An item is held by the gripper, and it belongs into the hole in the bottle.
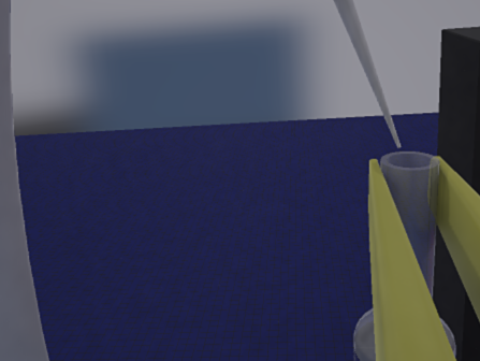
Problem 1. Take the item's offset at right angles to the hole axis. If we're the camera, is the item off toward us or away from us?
away from us

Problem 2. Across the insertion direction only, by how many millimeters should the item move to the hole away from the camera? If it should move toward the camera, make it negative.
-3.0 mm

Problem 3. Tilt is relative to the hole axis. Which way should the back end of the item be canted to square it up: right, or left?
It should be canted right.

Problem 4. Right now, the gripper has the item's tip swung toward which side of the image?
Right

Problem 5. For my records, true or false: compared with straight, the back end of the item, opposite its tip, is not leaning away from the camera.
True

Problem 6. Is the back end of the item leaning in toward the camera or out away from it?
toward

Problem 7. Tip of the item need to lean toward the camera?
Yes

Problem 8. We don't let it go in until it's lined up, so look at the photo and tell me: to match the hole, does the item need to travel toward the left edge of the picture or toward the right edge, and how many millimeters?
Toward the right edge, 3.1 mm

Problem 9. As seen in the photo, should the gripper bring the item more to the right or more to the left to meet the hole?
It should bring it more to the right.

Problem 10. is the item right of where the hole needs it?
no
